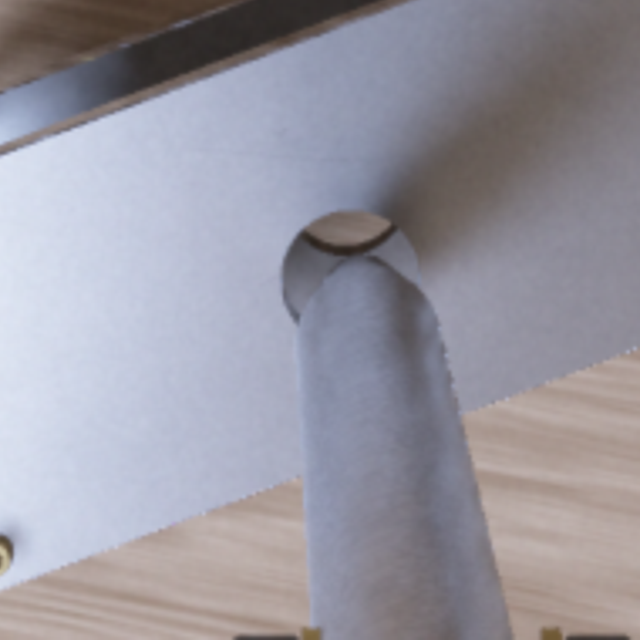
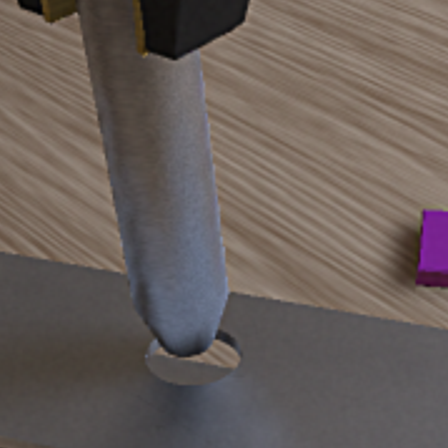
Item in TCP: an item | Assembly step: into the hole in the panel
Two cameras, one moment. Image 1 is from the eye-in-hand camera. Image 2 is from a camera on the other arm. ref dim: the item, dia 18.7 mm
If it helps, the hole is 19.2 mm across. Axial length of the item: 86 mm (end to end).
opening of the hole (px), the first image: (350, 280)
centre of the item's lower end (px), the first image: (361, 293)
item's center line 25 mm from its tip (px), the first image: (379, 416)
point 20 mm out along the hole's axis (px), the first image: (356, 381)
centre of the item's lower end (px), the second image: (187, 340)
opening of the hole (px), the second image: (193, 354)
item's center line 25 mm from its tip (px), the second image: (171, 235)
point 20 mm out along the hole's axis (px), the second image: (188, 271)
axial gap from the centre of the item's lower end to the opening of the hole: 3.0 mm
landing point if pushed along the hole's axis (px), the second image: (188, 352)
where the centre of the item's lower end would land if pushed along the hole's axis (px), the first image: (360, 280)
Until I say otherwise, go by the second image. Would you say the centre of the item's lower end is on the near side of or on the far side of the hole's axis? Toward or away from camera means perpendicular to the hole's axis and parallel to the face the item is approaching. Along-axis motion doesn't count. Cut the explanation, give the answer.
far side
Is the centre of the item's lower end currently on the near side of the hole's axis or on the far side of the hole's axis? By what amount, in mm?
0.9 mm to the far side
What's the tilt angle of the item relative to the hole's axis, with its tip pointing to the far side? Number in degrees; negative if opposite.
1
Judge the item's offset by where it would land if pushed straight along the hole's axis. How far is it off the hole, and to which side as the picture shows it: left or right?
1.0 mm to the left
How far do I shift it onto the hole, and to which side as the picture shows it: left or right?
1.0 mm to the right
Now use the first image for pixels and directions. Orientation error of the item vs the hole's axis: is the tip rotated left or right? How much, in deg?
3° left
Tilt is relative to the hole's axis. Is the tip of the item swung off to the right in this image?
No.
